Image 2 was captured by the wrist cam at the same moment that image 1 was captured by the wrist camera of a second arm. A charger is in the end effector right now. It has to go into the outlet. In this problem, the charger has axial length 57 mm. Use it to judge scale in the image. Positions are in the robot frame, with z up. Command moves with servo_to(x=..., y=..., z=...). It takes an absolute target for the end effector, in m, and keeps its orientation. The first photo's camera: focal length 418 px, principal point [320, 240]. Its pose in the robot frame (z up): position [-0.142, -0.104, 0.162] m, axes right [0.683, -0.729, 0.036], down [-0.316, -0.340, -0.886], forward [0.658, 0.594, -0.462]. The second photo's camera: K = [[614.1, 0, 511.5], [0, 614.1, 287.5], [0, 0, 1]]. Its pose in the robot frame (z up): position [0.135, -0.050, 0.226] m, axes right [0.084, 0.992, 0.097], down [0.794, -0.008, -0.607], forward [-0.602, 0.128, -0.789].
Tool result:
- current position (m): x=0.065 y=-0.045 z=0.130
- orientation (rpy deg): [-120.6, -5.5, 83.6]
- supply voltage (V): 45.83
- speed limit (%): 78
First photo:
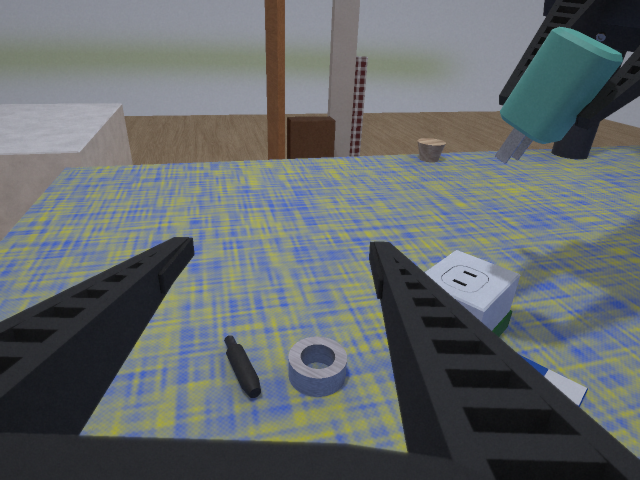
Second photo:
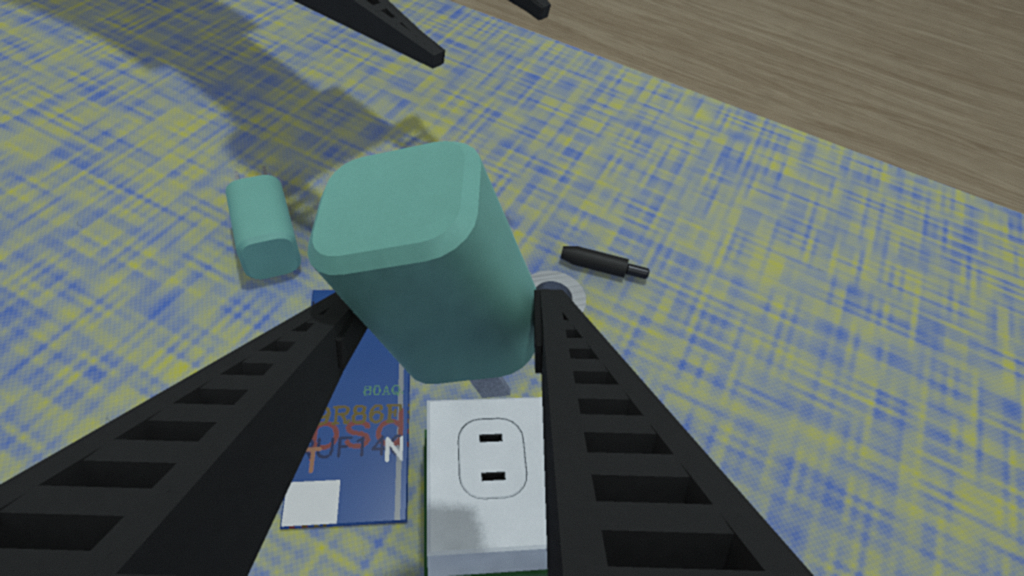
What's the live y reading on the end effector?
-0.045 m
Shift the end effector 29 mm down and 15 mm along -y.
servo_to(x=0.065, y=-0.060, z=0.101)
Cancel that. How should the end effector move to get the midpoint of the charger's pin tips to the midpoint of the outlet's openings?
servo_to(x=0.058, y=-0.041, z=0.062)
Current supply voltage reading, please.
45.83 V
